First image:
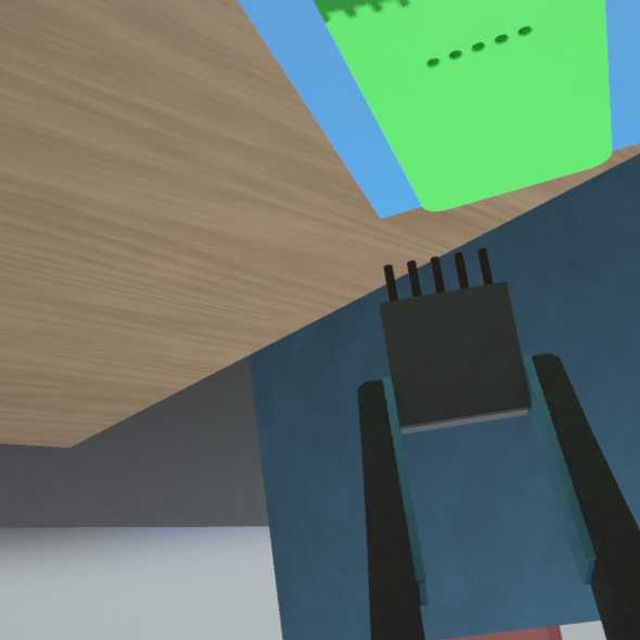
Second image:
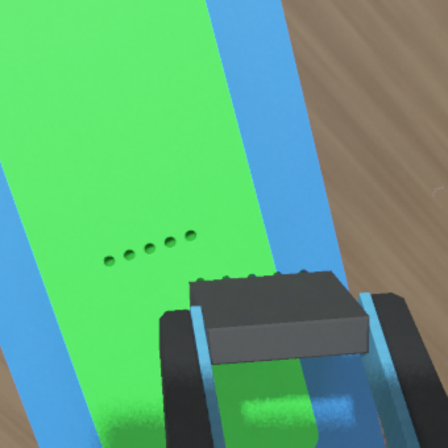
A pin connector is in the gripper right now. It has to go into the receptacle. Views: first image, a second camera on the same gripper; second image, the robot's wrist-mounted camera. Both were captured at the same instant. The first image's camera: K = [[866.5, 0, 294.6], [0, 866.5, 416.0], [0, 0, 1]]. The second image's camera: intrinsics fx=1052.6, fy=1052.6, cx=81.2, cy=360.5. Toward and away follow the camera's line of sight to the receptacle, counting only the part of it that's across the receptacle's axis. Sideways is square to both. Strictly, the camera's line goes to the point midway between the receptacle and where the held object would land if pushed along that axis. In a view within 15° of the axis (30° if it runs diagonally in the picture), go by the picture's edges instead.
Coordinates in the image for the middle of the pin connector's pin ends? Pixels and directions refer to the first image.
(434, 258)
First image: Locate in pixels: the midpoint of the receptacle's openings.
(478, 47)
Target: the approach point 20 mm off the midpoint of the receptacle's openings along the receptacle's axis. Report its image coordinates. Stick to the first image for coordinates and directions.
(503, 164)
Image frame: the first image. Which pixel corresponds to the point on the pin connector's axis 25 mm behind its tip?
(464, 420)
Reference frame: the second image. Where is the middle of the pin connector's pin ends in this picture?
(251, 278)
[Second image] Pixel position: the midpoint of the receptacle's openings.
(150, 249)
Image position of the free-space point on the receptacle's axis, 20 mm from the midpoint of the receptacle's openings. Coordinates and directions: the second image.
(160, 289)
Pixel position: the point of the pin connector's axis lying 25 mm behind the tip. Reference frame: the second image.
(288, 341)
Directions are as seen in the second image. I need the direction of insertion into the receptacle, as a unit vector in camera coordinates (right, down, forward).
[-0.02, -0.40, 0.92]
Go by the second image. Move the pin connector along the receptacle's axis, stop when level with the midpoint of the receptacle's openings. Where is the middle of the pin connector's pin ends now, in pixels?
(220, 217)
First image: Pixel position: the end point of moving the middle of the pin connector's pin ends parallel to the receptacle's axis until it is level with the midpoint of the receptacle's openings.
(401, 80)
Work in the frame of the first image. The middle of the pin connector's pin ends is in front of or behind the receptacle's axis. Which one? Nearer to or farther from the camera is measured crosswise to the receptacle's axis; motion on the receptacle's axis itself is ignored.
Behind
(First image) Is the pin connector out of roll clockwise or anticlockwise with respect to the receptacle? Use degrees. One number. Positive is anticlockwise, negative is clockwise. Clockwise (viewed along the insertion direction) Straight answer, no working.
-14
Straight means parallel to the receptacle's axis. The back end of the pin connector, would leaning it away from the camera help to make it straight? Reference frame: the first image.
No
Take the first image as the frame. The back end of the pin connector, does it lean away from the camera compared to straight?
Yes
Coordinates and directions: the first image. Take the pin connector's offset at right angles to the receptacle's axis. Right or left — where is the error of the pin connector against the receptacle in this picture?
Left
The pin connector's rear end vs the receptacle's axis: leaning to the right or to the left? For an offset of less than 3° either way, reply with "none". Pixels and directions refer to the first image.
none
